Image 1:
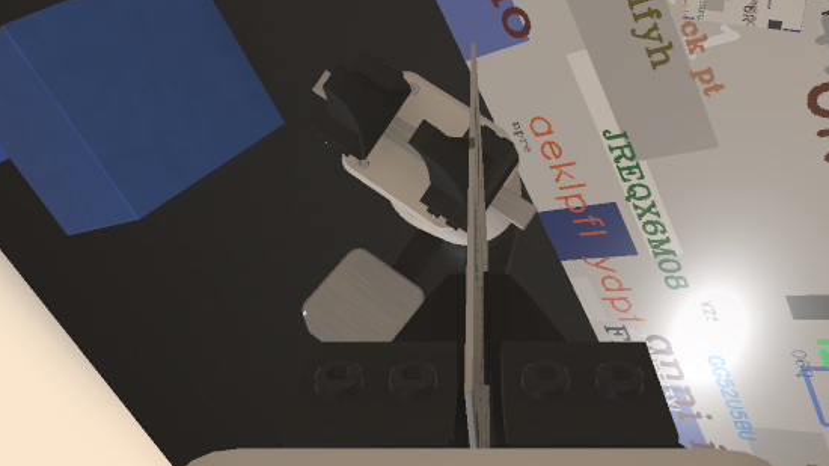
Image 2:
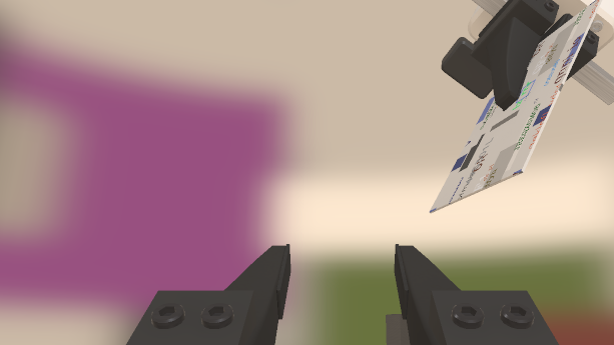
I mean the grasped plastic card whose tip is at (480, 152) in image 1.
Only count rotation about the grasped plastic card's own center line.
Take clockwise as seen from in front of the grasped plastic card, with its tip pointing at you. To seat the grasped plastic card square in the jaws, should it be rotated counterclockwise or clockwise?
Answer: Counterclockwise
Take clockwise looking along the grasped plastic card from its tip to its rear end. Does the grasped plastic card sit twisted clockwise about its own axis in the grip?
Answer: Yes
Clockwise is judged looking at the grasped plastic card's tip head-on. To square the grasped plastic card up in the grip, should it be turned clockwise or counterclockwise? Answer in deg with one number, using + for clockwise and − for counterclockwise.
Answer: -3
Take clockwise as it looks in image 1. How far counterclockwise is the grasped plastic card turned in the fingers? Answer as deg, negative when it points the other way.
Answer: 3
